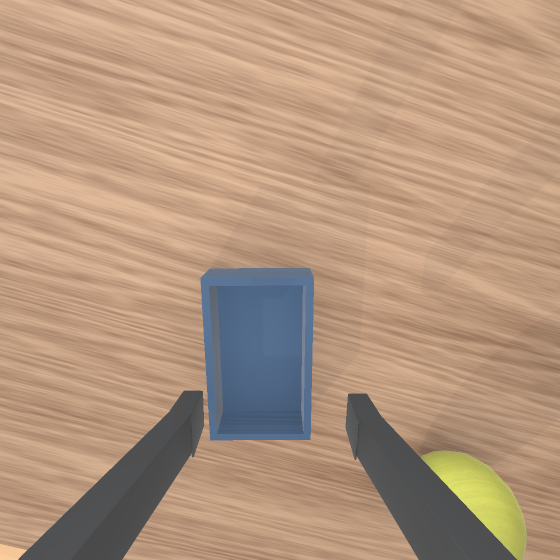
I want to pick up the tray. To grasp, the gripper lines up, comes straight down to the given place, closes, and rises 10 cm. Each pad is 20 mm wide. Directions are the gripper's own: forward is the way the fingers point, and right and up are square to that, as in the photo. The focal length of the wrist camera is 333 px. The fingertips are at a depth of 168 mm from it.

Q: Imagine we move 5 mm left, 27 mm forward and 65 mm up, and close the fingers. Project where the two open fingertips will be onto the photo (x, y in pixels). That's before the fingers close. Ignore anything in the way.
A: (201, 270) and (335, 273)

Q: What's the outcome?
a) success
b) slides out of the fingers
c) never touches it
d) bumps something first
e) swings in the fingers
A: a

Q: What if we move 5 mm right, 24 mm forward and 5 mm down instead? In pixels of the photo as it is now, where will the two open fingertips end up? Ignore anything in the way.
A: (222, 390) and (347, 392)
